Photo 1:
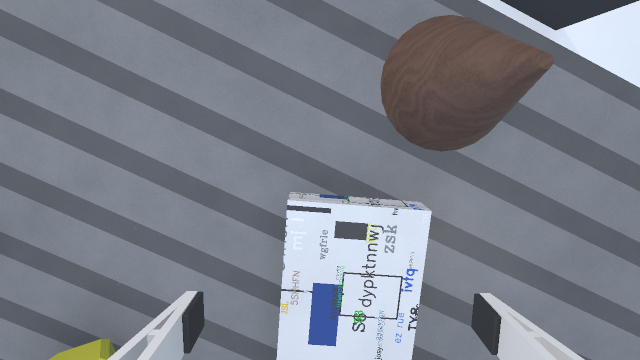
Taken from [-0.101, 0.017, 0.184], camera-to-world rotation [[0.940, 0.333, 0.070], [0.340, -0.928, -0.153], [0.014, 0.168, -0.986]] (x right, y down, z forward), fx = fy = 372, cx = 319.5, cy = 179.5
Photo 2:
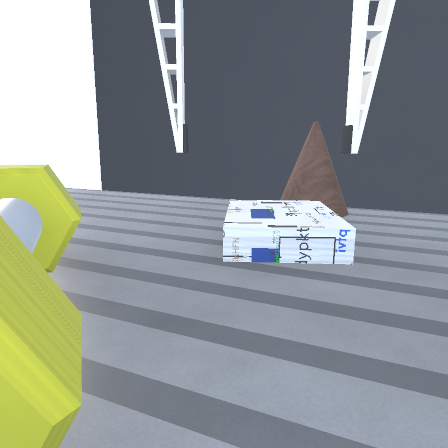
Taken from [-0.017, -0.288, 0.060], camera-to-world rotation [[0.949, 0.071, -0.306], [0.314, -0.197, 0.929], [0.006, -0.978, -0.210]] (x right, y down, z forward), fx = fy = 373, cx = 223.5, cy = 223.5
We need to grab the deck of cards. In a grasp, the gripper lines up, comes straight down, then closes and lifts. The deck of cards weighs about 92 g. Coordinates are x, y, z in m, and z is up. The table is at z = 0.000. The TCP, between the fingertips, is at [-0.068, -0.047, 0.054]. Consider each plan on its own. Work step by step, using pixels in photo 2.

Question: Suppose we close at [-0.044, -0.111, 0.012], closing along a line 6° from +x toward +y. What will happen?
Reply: Open fingertips: [185, 238] and [395, 251]
Their height above the table: 0.012 m
Way in: clear.
The fingers overlap it by 0.007 m from their tips.
They meet a corner or a slope.
That's too steep for friction to hold.
Answer: It slips out as the fingers close.

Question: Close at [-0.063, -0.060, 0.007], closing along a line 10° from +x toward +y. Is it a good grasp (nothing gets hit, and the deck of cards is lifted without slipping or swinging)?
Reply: Open fingertips: [190, 226] and [350, 231]
Their height above the table: 0.007 m
Way in: clear.
The fingers overlap it by 0.012 m from their tips.
Width at the pads: 0.067 m
Once gripped, the pads press on it head-on.
Weight: about 92 g
Center of mass: [279, 225], 0.001 m horizontally from the middle of where it's gripped
The pads can hold that.
Answer: Yes.
